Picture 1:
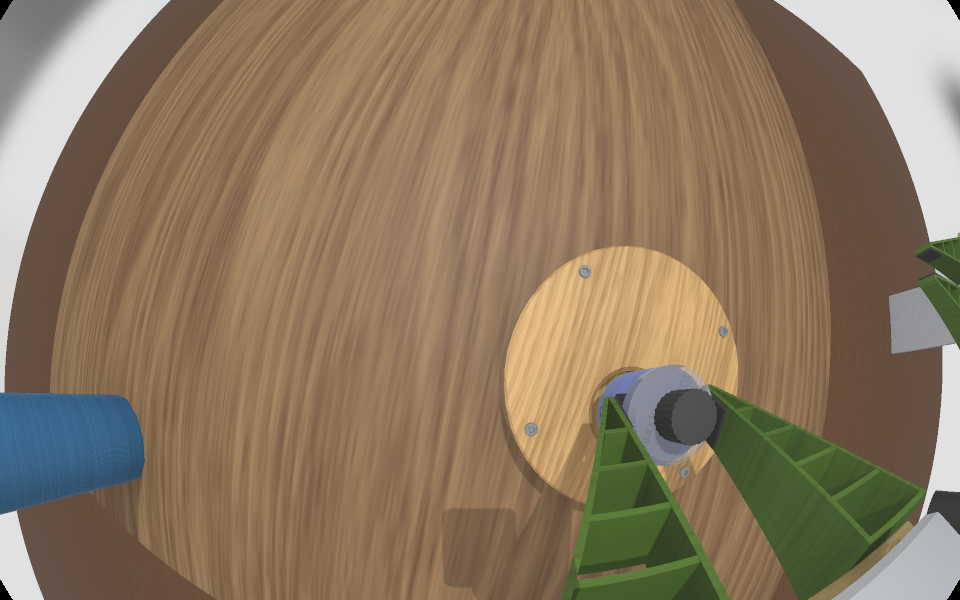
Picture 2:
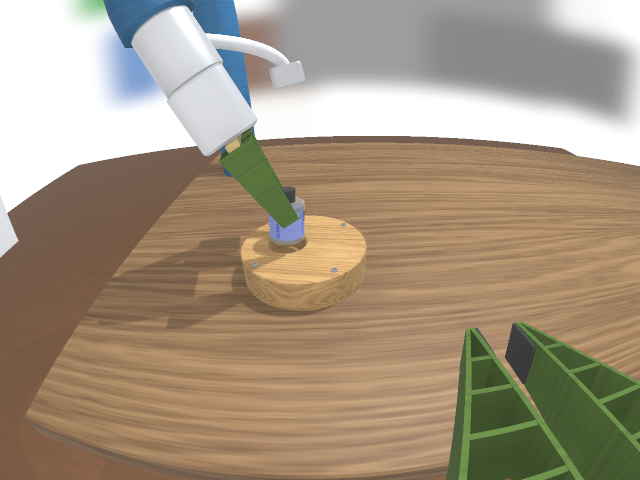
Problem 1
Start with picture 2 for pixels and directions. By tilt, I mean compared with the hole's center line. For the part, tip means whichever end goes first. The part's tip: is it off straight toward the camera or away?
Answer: Toward, by 3°.
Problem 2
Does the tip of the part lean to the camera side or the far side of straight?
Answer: It leans to the camera side, by 3°.
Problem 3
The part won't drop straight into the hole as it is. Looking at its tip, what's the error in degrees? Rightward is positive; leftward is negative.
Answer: -4°
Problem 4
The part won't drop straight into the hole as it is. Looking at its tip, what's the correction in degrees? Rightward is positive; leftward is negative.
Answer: +4°
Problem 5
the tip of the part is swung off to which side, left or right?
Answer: left
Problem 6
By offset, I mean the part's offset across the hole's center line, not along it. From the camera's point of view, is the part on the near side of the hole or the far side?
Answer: The far side.
